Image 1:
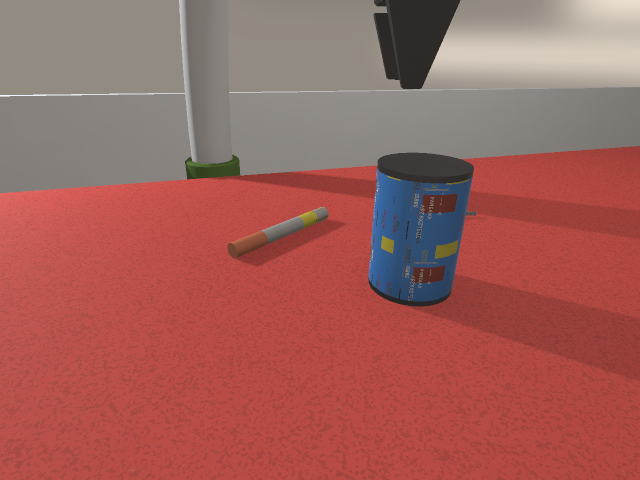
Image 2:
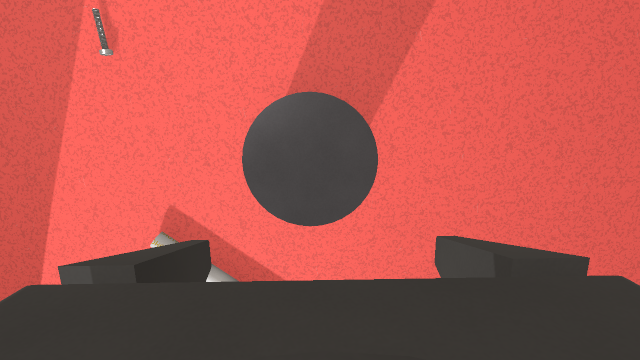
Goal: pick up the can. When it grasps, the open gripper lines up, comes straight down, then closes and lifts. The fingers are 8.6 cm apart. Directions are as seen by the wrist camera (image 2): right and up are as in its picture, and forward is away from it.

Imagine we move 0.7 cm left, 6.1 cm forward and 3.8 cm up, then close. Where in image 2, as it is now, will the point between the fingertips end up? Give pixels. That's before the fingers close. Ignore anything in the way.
[310, 160]

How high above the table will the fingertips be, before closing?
10.1 cm

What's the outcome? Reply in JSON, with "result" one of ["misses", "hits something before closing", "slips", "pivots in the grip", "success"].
{"result": "success"}

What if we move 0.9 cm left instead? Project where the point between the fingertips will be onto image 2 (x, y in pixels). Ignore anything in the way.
[298, 251]

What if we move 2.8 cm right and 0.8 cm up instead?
[395, 231]

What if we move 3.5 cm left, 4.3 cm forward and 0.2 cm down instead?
[254, 236]
